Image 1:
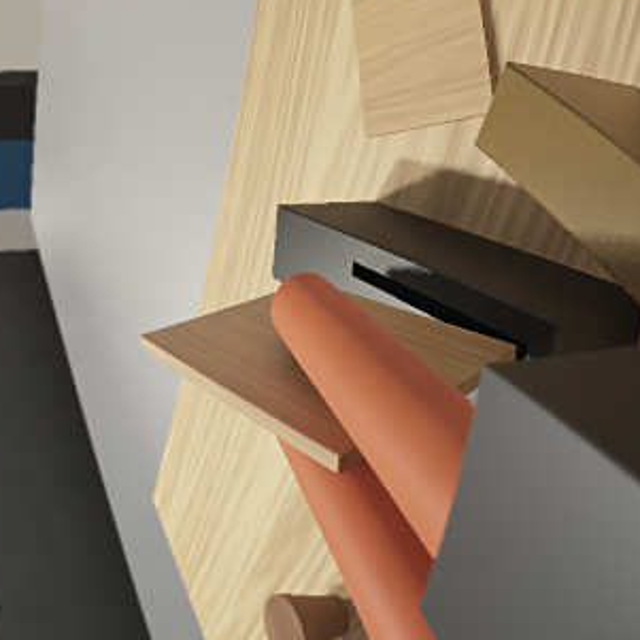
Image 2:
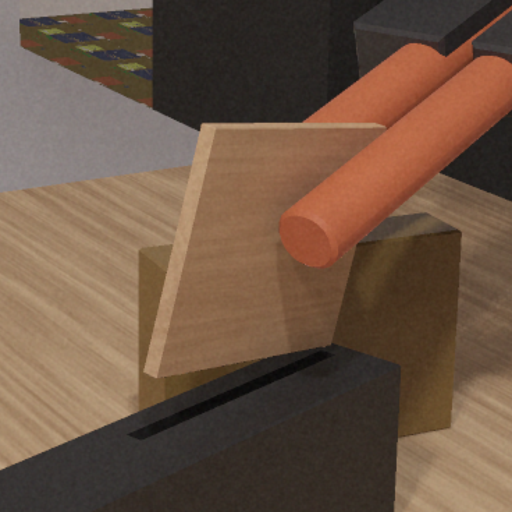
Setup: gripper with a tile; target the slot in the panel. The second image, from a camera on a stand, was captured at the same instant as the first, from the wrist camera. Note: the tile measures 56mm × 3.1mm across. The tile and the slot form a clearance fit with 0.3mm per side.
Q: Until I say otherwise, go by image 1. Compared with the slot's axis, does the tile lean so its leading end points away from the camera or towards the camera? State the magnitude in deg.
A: Away, 7°

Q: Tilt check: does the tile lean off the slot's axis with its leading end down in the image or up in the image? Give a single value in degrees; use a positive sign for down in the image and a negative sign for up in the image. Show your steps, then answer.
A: Leading end at (401, 315)
30 mm back along its center line: (294, 363)
If it were straight, that would be at (277, 334)
The difference has a component of 30.6 px down in the image
At about 5.51 px/mm, that's 30.6 / 5.51 = 5.6 mm
Its tail end leans asin(5.6 / 30) = 11° that way, so its leading end points up in the image
Answer: -11

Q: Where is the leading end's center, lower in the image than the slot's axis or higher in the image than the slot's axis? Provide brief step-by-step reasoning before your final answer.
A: Leading end at (401, 315), slot at (427, 305)
Gap along the axis ≈ 7.3 mm
Pushed straight in, it lands at (426, 311)
Its miss has a component of 5.7 px down in the image
Scale that way ≈ 4.73 px/mm
Offset = 5.7 / 4.73 = 1.2 mm
Answer: Lower

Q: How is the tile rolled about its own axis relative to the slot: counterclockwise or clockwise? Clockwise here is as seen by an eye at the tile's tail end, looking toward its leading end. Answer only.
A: Counterclockwise
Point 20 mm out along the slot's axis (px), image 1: (354, 316)
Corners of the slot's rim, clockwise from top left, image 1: (353, 260), (528, 345), (523, 364), (351, 275)
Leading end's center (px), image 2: (243, 358)
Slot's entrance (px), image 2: (237, 392)
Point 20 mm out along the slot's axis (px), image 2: (239, 294)
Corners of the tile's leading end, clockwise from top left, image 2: (143, 372), (318, 340), (330, 345), (156, 379)
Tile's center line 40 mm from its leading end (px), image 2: (292, 157)
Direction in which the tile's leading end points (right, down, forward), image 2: [-0.23, 0.95, 0.20]
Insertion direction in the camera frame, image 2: [-0.02, 0.96, 0.28]
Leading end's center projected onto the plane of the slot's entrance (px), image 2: (242, 394)

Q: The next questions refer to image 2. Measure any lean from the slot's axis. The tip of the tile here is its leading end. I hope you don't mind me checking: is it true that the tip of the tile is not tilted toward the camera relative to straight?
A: No
